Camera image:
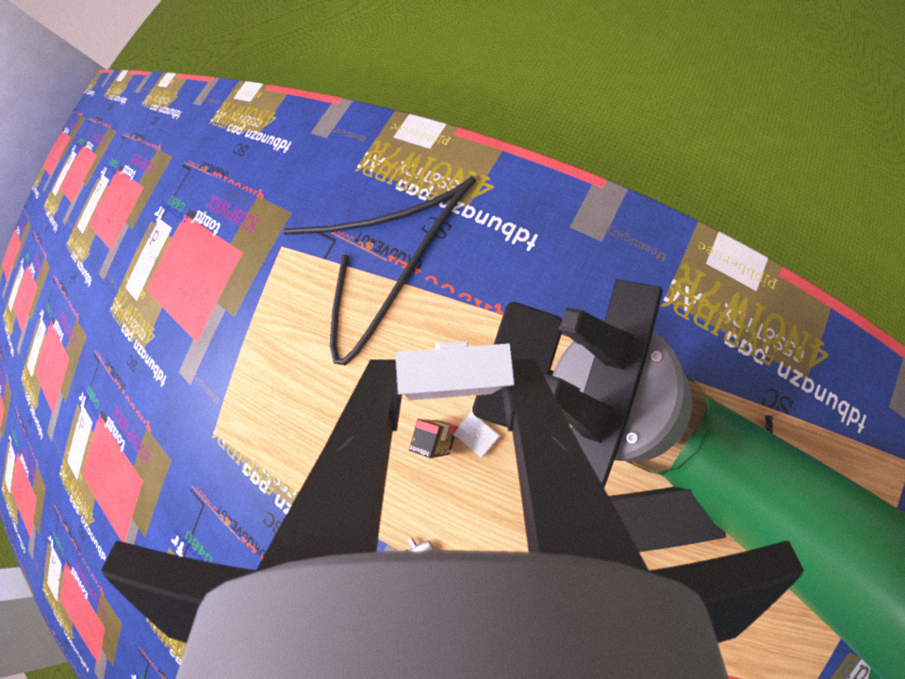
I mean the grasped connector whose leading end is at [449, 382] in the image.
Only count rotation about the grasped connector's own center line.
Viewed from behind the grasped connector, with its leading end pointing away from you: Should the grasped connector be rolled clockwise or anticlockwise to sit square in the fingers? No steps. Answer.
Clockwise
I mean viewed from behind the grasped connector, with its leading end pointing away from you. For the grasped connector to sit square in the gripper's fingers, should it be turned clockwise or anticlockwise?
Clockwise
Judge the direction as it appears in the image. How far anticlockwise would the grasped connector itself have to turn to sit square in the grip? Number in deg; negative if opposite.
-5
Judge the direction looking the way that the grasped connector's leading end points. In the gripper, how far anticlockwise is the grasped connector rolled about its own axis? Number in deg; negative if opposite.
5
